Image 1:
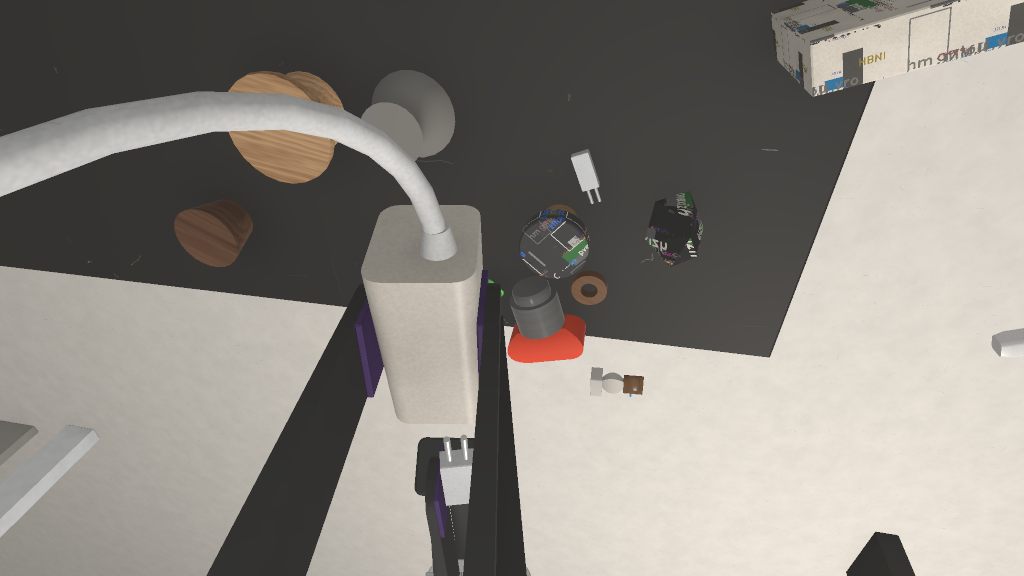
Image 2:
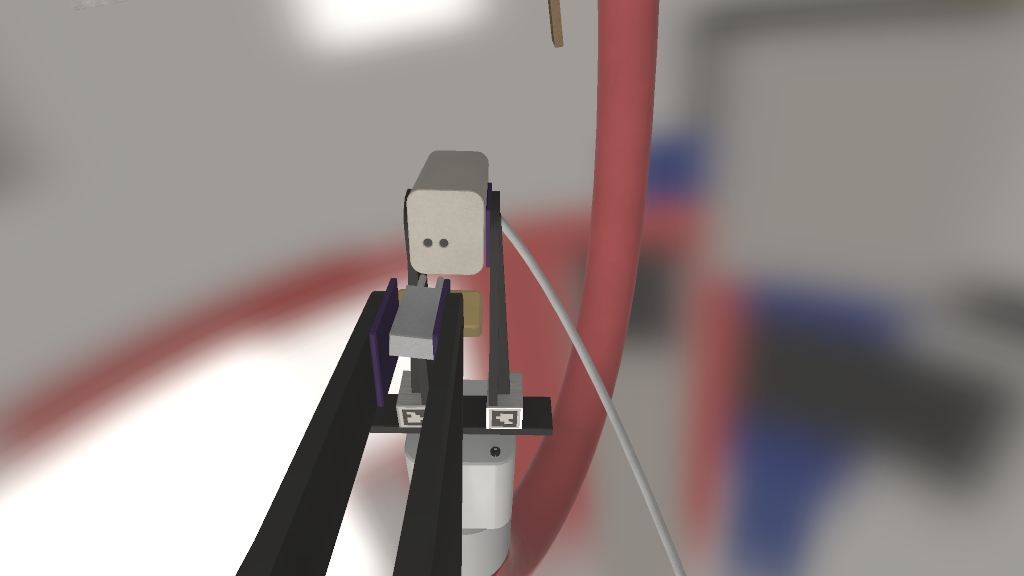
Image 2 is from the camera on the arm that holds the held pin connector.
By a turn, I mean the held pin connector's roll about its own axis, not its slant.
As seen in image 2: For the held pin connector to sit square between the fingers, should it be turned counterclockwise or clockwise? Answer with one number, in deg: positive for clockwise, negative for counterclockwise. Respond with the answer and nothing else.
-6
